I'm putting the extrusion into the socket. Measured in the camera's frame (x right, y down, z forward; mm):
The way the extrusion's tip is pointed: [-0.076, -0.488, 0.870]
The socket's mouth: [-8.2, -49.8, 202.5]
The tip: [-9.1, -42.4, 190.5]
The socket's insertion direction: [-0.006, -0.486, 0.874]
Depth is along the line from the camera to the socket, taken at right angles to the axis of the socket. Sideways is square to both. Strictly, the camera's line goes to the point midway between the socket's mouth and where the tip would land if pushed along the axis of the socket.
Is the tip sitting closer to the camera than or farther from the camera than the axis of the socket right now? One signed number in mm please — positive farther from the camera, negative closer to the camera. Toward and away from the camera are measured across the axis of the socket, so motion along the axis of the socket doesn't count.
0.8
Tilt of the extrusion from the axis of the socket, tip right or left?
left
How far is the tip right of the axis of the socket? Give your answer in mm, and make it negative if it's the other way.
-0.9
